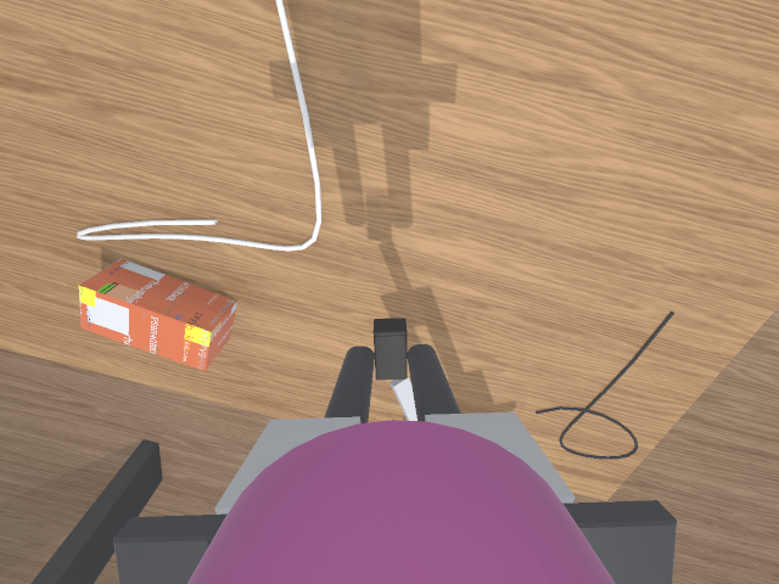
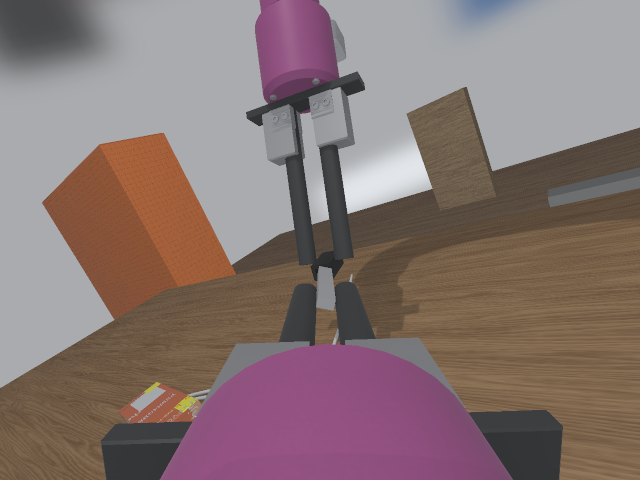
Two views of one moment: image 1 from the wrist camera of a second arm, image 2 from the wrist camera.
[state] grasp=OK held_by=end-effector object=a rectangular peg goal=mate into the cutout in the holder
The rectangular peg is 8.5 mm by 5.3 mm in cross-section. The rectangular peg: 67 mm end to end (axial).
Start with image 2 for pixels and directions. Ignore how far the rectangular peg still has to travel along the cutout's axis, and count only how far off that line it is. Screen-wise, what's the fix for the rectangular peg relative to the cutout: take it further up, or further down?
Take it further down on the screen.
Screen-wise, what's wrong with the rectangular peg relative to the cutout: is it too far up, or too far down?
It's too far up on the screen.
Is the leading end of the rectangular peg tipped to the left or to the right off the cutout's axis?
left
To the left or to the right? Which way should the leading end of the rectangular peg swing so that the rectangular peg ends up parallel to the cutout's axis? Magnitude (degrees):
right, 17°
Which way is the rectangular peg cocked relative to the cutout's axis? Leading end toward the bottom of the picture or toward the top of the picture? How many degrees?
down, 11°
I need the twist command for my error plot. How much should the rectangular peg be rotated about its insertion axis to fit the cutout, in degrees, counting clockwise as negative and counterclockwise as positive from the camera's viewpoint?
26°
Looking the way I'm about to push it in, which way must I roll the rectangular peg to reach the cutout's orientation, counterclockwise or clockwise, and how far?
Counterclockwise, 26°.
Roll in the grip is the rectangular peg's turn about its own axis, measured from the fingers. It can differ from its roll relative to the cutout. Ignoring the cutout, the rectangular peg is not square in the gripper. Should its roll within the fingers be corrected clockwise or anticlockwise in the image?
Anticlockwise
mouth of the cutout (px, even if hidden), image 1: (391, 371)
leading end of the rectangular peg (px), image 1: (398, 379)
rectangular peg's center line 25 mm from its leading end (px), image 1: (416, 418)
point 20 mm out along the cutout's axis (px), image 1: (392, 402)
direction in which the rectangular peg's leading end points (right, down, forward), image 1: [-0.37, -0.86, -0.36]
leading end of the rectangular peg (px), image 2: (324, 270)
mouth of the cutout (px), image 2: (322, 272)
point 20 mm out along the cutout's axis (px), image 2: (312, 284)
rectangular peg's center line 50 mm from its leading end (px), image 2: (325, 292)
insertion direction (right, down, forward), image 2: [0.31, -0.32, 0.90]
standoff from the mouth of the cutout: 3.5 mm
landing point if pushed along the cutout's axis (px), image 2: (326, 268)
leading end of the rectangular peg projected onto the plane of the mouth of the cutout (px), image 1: (398, 374)
